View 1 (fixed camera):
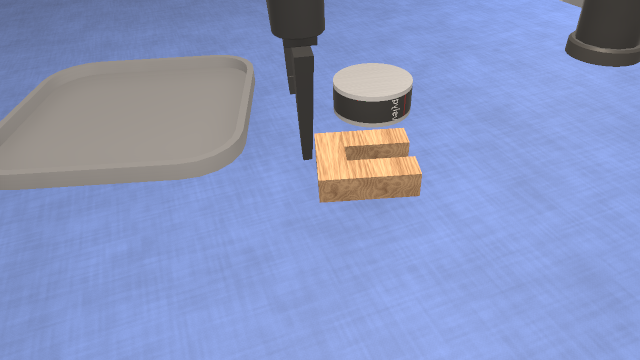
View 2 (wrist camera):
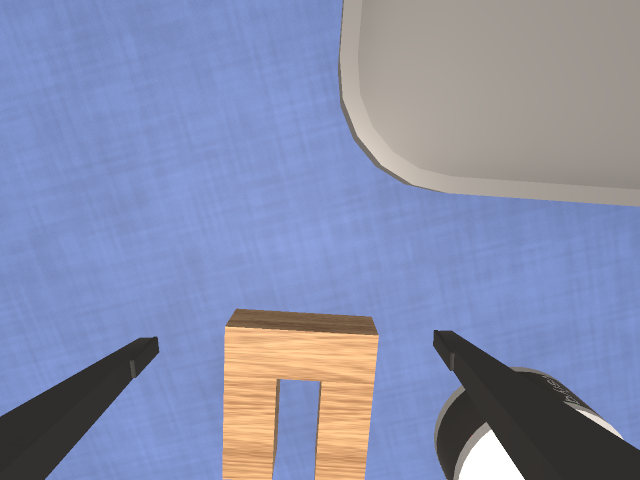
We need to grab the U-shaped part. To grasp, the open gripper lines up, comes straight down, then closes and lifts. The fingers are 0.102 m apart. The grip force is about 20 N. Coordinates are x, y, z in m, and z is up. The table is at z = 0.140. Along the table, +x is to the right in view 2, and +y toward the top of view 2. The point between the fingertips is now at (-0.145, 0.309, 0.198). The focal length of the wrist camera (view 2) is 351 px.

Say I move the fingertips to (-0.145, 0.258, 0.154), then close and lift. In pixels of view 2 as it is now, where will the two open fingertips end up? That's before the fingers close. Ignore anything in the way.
(204, 396) and (400, 391)

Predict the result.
It's held firmly, and lifts cleanly.

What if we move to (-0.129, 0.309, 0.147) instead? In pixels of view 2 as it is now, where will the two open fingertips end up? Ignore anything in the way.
(235, 296) and (433, 292)

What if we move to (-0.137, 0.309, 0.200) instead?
(178, 347) and (457, 340)

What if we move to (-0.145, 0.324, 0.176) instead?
(179, 287) and (418, 281)
